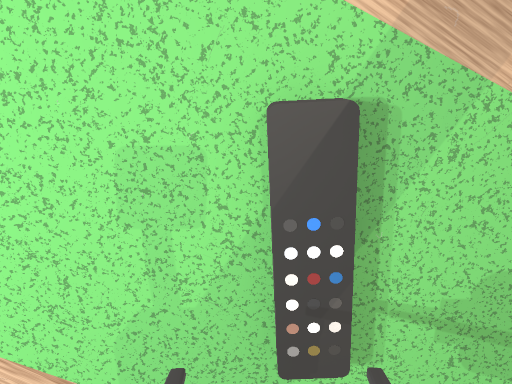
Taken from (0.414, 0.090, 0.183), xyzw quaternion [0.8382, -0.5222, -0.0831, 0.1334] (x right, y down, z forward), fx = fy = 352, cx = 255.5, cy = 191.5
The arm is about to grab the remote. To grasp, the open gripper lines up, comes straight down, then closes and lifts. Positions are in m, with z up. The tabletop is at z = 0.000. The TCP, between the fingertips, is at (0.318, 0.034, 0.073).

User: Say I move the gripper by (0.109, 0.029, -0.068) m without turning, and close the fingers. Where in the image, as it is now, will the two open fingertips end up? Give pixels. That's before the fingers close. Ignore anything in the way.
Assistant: (242, 79) and (391, 78)

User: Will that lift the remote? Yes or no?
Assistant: No
